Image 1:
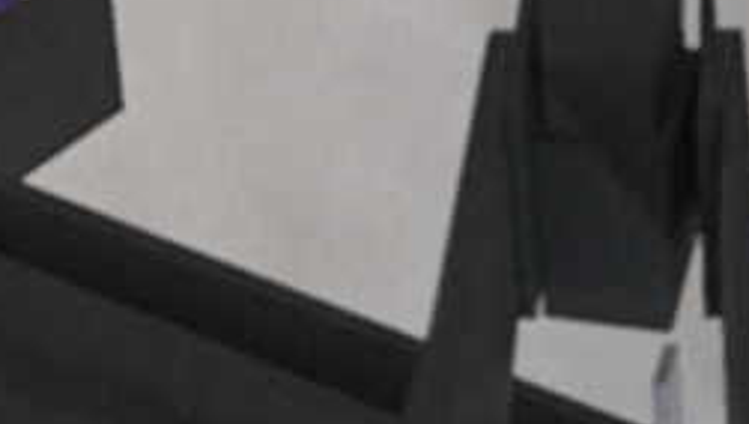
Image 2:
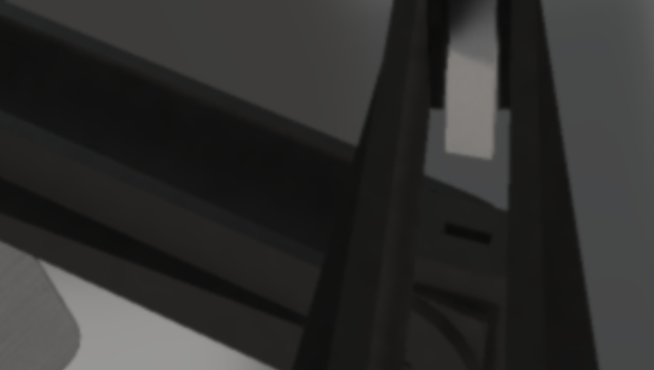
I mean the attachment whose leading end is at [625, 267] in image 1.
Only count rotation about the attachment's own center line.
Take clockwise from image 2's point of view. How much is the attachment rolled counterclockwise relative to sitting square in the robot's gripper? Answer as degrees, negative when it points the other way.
10.8
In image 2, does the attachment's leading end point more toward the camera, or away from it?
toward
